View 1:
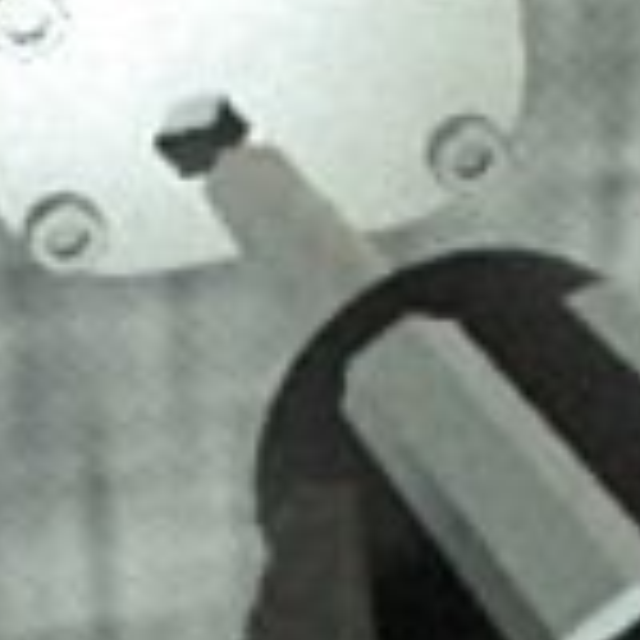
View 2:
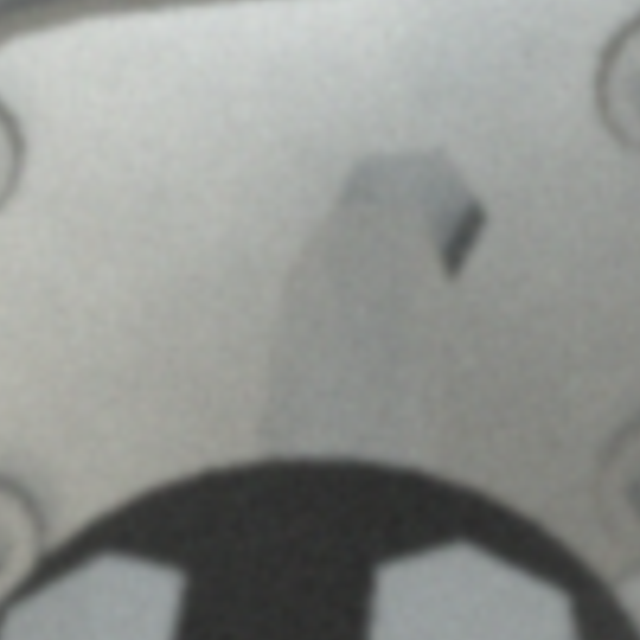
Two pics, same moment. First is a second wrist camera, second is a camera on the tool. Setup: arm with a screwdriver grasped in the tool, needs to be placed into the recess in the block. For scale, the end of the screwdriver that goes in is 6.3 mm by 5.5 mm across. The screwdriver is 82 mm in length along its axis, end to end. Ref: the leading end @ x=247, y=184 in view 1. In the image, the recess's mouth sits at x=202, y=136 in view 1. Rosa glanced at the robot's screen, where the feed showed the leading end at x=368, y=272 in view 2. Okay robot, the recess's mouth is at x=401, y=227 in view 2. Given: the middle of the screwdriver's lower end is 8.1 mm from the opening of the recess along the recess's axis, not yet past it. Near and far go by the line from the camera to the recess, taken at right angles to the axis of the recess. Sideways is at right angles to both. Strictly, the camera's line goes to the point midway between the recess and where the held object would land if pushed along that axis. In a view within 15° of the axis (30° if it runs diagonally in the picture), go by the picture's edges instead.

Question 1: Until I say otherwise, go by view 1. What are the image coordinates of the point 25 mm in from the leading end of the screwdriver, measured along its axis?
x=359, y=320
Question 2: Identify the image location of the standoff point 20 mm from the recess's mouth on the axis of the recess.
x=264, y=275
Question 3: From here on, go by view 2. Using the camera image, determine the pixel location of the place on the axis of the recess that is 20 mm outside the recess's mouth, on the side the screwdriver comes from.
x=414, y=339
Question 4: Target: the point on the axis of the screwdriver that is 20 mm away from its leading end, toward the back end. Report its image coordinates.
x=340, y=476
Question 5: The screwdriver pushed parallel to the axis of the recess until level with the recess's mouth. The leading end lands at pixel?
x=365, y=230
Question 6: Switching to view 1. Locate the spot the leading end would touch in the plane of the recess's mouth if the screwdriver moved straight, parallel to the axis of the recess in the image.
x=223, y=132
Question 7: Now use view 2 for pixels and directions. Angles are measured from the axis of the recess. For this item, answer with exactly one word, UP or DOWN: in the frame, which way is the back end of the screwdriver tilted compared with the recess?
DOWN
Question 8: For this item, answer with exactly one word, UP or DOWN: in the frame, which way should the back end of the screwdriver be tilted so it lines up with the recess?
UP
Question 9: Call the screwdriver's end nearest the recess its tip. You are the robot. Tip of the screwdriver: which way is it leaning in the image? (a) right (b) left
a
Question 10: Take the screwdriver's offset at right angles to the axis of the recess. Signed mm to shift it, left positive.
-1.4 mm
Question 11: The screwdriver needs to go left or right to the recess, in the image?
Right
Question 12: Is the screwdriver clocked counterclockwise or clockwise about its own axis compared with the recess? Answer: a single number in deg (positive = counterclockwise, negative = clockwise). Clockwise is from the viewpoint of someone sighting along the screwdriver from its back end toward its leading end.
-9
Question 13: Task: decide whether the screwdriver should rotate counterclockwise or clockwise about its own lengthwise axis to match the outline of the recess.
Counterclockwise
